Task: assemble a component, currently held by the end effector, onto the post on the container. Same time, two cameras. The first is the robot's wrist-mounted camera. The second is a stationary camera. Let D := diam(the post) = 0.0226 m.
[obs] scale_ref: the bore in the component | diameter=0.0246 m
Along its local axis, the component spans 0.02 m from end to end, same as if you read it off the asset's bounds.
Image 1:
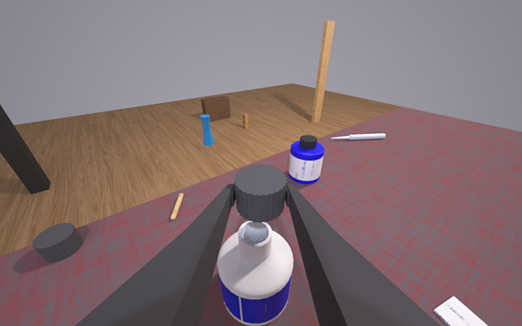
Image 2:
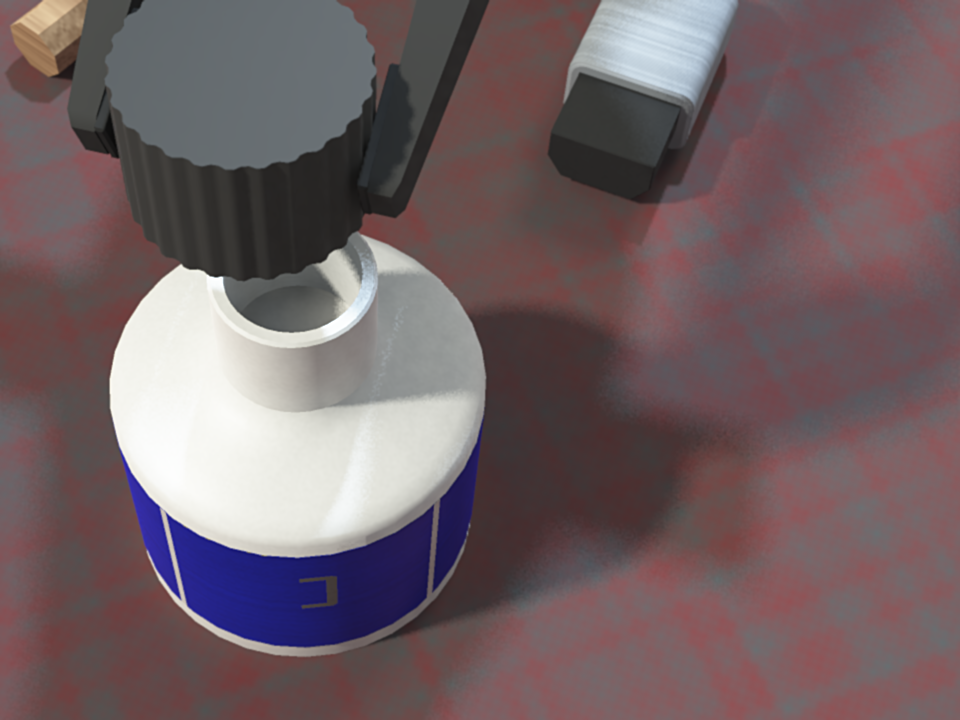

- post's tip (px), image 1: [255, 231]
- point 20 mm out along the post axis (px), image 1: [254, 209]
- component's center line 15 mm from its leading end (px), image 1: [260, 185]
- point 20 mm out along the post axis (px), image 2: [286, 180]
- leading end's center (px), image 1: [260, 204]
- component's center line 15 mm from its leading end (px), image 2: [244, 96]
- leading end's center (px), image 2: [251, 181]

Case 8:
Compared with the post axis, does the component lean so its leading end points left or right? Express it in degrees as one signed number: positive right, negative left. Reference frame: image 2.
-0.1
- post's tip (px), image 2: [292, 274]

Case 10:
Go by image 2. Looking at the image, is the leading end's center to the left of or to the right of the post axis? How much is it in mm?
4.2 mm left

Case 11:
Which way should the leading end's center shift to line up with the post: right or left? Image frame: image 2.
right

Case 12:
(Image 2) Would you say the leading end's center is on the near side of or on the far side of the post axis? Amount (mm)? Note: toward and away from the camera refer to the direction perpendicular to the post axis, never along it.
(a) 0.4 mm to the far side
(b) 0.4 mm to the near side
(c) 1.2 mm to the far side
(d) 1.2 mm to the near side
d

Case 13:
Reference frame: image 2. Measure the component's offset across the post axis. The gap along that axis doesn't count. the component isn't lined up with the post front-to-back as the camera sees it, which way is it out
forward, toward the camera
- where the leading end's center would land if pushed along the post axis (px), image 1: [260, 228]
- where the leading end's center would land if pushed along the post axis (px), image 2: [261, 283]

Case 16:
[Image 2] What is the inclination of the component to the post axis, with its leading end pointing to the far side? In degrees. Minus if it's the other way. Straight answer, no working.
-1.3

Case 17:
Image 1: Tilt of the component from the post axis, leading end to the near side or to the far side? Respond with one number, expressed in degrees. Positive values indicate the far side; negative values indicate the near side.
1.3
